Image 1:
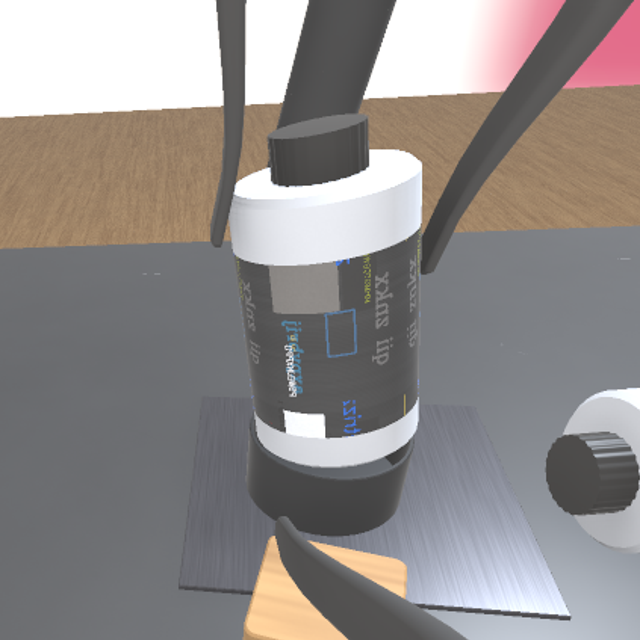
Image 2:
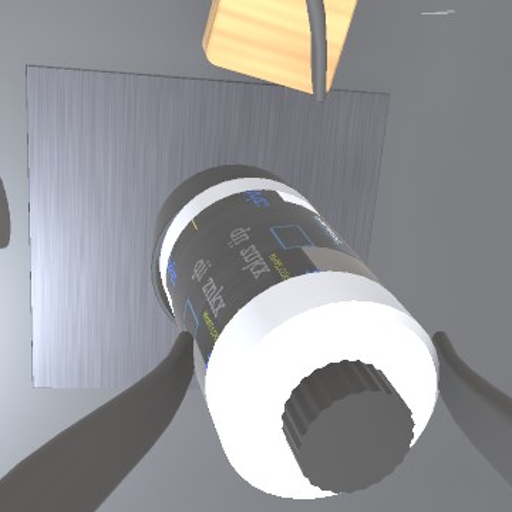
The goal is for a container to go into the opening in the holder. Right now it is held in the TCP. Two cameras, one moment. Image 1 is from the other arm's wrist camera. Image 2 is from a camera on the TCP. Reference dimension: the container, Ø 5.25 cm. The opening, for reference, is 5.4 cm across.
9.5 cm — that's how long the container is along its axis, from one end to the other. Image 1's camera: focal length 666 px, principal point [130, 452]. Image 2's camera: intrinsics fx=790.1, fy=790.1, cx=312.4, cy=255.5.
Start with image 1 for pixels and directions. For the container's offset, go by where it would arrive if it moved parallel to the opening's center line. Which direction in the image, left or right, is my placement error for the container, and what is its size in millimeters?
Right, 1 mm

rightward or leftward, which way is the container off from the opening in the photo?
rightward

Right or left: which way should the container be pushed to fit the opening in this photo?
It should be pushed to the left.

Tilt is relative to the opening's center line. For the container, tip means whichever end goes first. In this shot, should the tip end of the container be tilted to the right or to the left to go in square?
It should be tilted to the left.

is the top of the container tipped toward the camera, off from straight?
no

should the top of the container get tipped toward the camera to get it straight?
yes

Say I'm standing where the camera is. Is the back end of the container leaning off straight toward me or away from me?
Away

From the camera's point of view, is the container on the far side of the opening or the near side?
The near side

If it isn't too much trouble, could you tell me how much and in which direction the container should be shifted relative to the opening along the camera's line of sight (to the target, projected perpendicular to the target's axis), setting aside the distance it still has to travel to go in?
7 mm away from the camera
